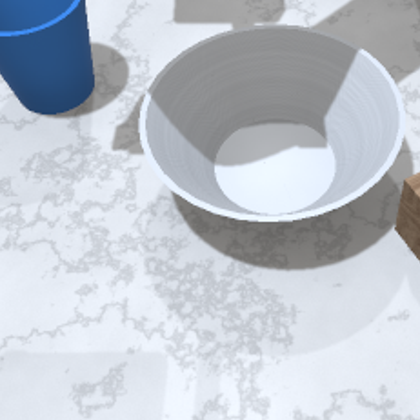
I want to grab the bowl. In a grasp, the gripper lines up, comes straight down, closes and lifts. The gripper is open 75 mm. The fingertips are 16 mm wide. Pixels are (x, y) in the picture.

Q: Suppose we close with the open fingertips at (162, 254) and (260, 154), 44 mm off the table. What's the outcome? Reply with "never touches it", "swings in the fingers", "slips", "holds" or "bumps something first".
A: swings in the fingers
